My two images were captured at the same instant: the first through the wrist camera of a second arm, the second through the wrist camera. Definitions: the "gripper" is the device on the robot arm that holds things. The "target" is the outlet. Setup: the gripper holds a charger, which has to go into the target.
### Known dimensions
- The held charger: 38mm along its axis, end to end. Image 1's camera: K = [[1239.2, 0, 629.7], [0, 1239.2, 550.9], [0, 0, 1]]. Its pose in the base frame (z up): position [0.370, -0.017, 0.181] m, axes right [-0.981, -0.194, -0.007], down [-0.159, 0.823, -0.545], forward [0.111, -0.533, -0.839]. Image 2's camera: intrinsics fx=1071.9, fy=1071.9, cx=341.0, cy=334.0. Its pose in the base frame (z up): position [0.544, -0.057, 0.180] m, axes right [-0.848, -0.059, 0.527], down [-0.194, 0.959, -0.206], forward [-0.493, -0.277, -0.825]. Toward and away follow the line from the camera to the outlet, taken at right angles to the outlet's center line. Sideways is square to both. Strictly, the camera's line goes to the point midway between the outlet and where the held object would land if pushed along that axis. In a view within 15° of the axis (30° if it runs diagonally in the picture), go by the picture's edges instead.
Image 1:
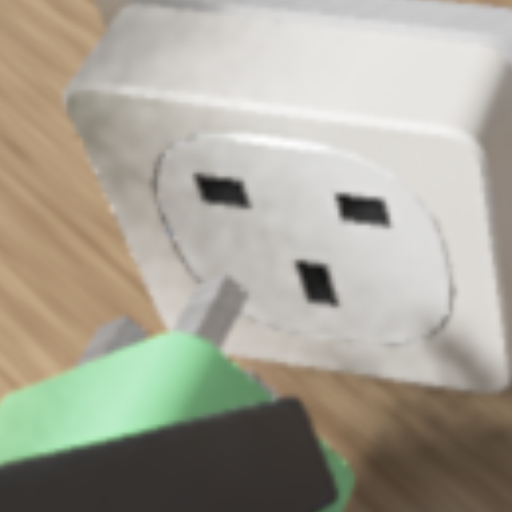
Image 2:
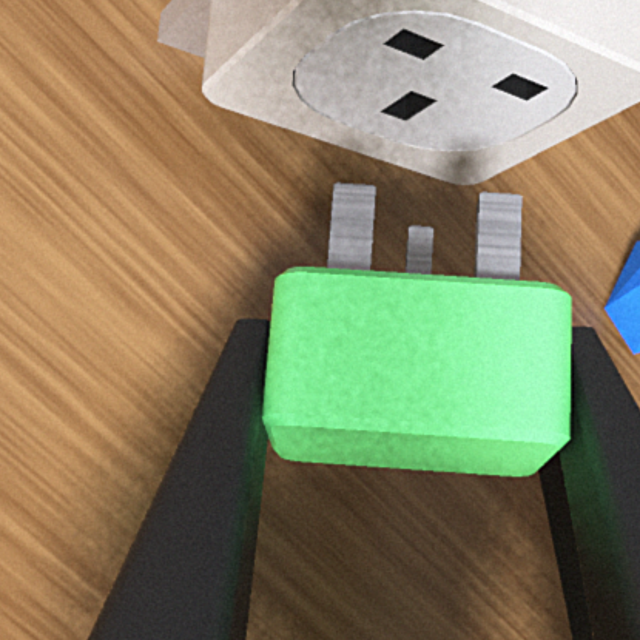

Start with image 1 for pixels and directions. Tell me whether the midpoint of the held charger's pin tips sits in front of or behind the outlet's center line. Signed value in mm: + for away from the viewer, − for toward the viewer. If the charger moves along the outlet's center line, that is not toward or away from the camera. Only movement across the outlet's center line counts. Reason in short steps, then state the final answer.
Image 1: leading end at [223, 353], outlet at [306, 248]
Image 2: leading end at [422, 216], outlet at [433, 89]
Let g be the gap along the axis, d the offset away from image 1's camera, and s the offset to the right in image 1
s ≈ -4.0 mm
In image 1 it looks 18.7 mm out along the axis: 0.77 g + 0.64 d + 0.01 s = 18.7
In image 2 it looks -1.0 mm across the axis (right is positive): -0.91 d + 0.4 s = -1.0
Solving: g = 24.9 mm, d = -0.7 mm
=> -0.7
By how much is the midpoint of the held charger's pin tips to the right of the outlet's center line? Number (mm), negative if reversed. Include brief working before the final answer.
Leading end at [223, 353], outlet at [306, 248]
Gap along the axis ≈ 25.1 mm
Pushed straight in, it lands at [283, 233]
Its miss has a component of 27.2 px to the left
Scale that way ≈ 6.87 px/mm
Offset = 27.2 / 6.87 = 4.0 mm
=> -4.0
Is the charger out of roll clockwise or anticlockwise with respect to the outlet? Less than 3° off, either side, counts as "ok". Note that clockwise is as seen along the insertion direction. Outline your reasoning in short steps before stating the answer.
Across its leading end, its midline runs from [161, 298] to [280, 404]
Matched to the outlet, that would run from [199, 296] to [245, 405]
So it's rolled about 32° anticlockwise
=> anticlockwise
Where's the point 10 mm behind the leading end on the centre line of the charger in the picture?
[196, 406]
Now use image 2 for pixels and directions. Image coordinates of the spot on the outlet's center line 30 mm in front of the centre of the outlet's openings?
[427, 254]
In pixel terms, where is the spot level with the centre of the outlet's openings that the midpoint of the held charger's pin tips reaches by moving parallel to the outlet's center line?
[428, 77]
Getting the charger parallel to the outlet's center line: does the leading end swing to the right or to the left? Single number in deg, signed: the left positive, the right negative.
1
